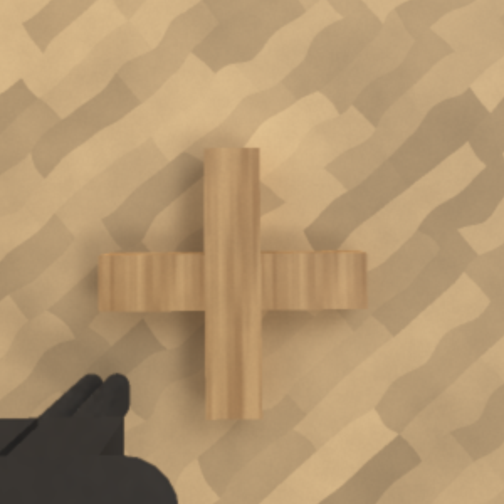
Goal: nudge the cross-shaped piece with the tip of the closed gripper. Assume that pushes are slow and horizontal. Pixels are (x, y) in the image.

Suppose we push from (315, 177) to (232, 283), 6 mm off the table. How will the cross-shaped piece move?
It slides along with almost no turn.
